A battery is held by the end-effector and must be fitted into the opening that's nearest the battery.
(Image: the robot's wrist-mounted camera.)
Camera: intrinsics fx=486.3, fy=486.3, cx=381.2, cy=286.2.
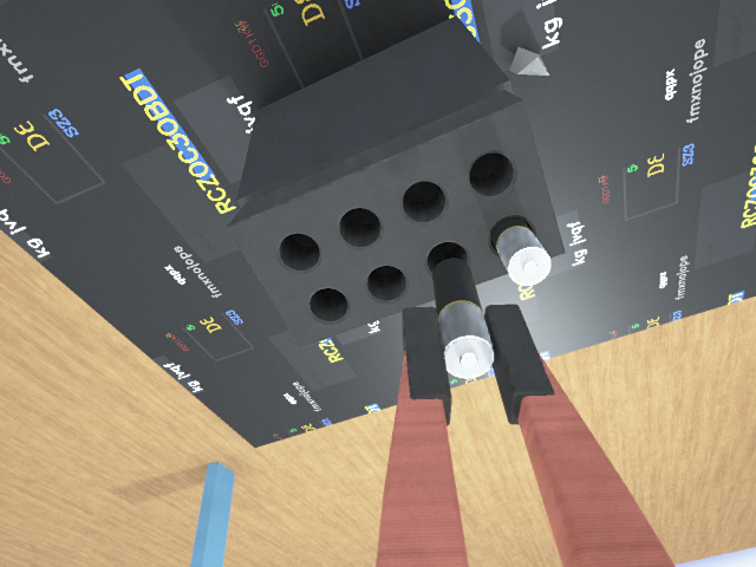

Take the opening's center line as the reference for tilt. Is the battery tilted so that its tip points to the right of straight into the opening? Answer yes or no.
yes
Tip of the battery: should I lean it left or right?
Left.
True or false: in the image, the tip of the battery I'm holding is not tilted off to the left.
True
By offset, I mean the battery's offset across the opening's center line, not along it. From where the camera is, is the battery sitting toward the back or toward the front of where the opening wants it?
front
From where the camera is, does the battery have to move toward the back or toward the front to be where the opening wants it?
back
